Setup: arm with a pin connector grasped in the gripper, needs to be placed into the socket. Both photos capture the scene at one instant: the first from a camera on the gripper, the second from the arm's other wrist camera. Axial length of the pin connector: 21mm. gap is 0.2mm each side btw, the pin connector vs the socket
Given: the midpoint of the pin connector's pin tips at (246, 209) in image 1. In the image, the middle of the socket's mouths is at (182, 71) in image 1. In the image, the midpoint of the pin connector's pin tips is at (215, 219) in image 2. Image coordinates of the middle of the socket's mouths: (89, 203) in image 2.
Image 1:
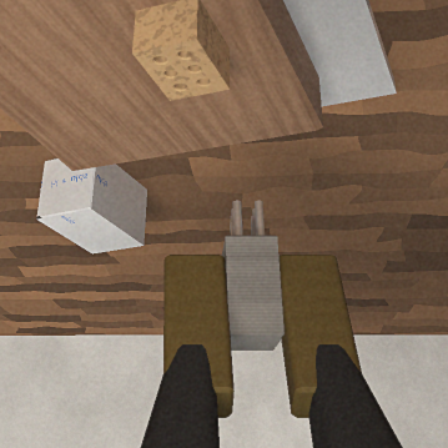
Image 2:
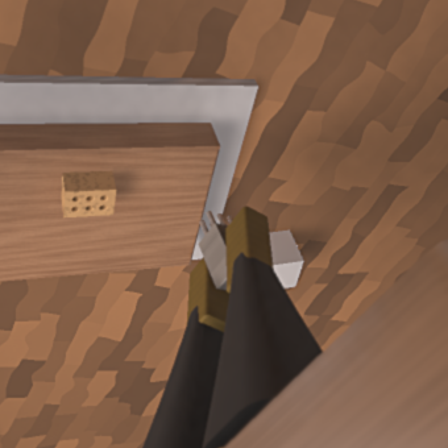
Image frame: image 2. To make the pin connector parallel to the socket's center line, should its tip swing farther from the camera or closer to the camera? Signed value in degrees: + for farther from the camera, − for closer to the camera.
0.7
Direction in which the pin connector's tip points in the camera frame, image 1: [0.00, -0.87, 0.50]
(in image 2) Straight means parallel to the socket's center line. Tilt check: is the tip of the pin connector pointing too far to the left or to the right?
left
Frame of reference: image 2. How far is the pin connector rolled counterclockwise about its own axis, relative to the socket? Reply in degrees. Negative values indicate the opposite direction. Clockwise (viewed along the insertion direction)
-23.2
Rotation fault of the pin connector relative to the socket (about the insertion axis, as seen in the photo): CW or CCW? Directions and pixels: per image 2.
CW
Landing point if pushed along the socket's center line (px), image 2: (209, 202)
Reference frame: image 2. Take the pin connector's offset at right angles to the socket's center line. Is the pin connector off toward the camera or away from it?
away
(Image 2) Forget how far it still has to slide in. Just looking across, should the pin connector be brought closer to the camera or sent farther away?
closer
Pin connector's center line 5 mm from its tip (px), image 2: (221, 233)
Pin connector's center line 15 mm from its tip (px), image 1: (250, 301)
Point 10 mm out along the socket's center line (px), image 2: (94, 232)
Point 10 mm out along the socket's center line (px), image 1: (180, 136)
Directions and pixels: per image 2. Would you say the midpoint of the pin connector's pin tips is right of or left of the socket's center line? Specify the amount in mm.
30.4 mm right
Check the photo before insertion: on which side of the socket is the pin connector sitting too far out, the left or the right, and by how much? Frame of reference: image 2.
The right, 30.4 mm
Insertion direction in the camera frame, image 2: [-0.27, -0.67, 0.69]
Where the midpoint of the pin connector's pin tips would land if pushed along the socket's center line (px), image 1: (245, 174)
